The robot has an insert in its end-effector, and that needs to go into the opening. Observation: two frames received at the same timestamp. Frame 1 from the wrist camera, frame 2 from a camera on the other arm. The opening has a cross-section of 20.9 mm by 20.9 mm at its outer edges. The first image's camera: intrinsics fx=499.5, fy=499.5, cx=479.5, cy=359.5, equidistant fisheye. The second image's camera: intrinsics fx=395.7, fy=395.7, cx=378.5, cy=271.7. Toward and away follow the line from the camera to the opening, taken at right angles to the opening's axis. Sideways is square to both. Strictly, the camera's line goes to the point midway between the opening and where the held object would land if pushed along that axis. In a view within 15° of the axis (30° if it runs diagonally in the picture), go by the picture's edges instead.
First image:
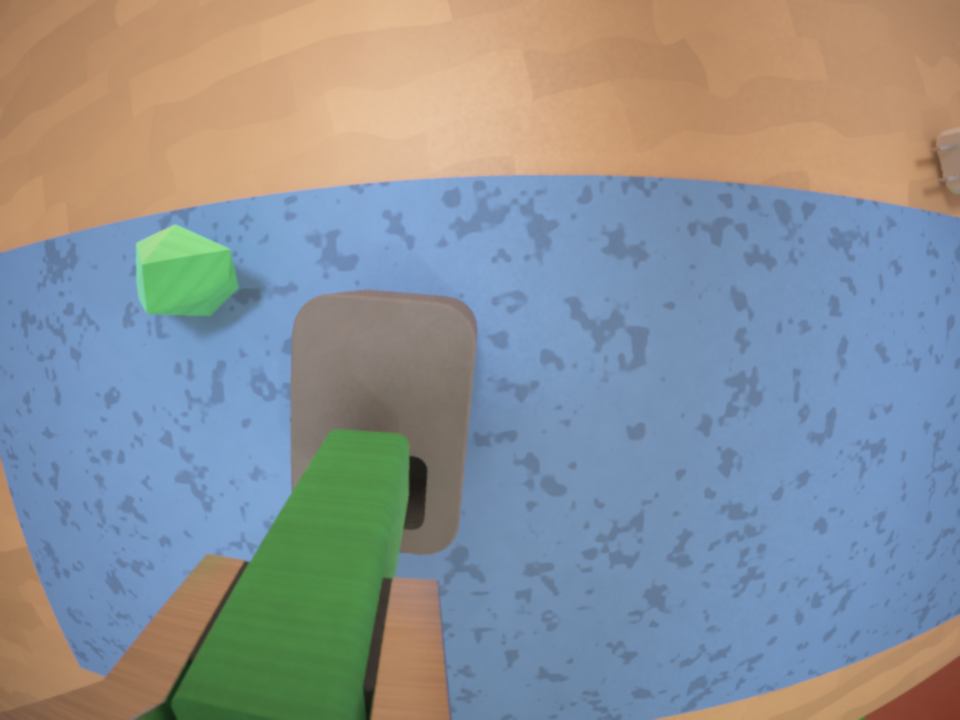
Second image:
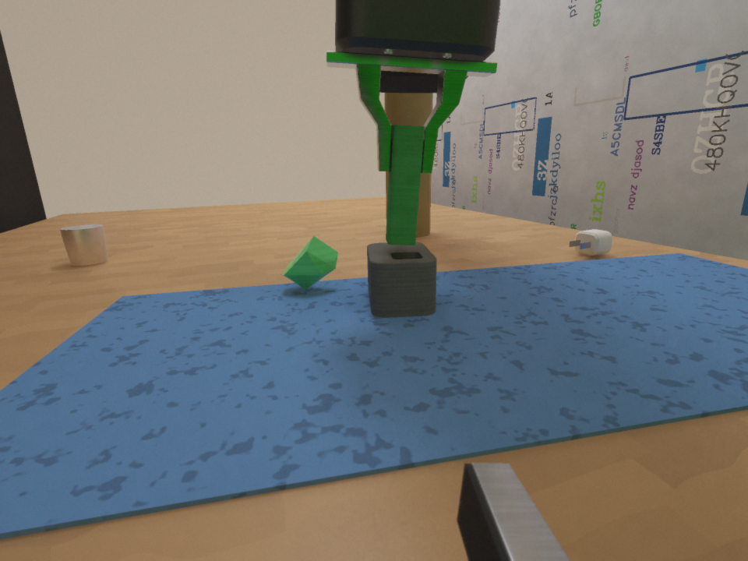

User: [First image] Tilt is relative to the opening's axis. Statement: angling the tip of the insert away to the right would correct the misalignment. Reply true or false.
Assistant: true

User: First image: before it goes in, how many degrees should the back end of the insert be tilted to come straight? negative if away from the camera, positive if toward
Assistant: +2°

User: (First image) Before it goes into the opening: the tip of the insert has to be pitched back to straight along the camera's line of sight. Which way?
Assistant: Away from the lens

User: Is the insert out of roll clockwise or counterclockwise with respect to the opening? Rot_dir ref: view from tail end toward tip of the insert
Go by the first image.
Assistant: Counterclockwise

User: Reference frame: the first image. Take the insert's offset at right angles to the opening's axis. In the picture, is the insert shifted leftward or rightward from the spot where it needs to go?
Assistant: It's shifted leftward.

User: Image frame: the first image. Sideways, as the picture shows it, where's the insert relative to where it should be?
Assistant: Too far left

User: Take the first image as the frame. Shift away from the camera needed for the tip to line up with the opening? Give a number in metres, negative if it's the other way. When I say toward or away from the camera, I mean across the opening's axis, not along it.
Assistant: 0.007

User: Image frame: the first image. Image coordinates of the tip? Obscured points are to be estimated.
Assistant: (367, 469)

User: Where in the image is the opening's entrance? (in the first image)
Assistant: (385, 491)

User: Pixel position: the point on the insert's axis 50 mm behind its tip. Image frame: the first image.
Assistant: (317, 612)

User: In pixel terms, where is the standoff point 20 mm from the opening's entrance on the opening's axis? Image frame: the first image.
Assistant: (368, 528)

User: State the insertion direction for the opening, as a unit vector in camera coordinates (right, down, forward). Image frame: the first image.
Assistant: [0.00, -0.16, 0.99]

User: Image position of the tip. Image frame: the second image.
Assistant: (400, 241)

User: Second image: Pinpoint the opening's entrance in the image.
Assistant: (406, 255)

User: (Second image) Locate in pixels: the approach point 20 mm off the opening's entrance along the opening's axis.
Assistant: (406, 226)

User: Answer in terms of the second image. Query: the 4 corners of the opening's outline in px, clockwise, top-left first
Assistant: (389, 252), (418, 251), (423, 258), (392, 259)

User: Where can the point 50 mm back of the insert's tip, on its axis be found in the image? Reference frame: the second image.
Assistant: (404, 169)

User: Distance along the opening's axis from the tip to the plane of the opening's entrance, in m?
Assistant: 0.008 m

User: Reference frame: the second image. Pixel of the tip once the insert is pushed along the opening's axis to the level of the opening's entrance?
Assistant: (400, 252)

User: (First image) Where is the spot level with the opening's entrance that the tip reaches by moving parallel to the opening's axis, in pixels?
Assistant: (374, 457)

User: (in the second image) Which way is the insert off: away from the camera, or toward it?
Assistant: away
